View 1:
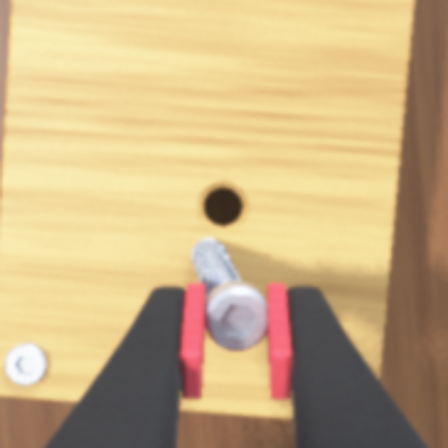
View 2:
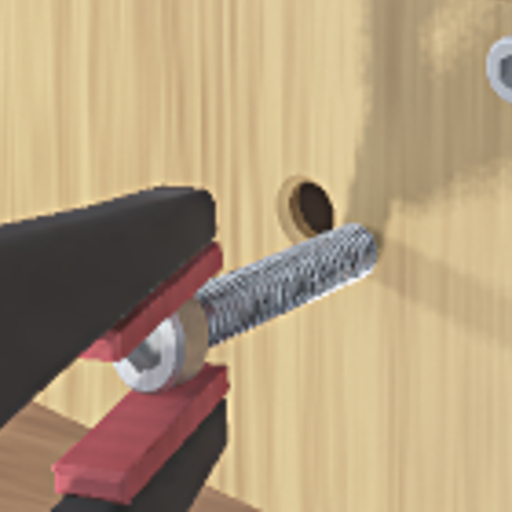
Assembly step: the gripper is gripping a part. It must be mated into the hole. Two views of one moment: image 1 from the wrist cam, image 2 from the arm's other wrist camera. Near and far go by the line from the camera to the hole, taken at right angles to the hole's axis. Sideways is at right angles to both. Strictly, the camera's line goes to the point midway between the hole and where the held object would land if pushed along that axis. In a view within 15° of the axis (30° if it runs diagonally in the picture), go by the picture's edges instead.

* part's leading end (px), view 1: (208, 254)
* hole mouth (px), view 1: (222, 207)
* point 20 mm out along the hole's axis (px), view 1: (221, 226)
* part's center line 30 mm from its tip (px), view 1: (236, 317)
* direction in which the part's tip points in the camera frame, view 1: [-0.14, -0.19, 0.97]
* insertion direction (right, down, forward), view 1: [0.00, -0.10, 1.00]
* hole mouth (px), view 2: (305, 213)
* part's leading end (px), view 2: (357, 249)
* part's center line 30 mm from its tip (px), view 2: (152, 338)
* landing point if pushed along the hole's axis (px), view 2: (360, 247)
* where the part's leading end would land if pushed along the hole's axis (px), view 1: (208, 253)

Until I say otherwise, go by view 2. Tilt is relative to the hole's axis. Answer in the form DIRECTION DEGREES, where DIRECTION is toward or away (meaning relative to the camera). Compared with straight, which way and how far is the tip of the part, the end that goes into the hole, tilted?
away 9

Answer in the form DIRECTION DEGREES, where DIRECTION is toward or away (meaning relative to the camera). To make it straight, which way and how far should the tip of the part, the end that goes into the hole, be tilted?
toward 9

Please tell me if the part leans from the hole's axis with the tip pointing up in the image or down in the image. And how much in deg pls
down, 4°

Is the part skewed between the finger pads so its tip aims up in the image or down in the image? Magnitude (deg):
down, 8°

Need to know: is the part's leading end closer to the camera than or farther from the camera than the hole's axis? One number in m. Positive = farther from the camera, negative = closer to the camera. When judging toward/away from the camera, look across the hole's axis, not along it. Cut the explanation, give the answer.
-0.0046

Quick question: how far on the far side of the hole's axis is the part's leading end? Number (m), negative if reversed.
-0.0046

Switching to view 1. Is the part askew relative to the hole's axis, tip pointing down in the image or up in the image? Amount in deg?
up, 5°

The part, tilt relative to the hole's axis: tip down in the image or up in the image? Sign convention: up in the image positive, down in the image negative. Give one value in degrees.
5

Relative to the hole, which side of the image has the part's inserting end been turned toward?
Left

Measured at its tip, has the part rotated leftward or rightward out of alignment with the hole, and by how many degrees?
Leftward, 8°
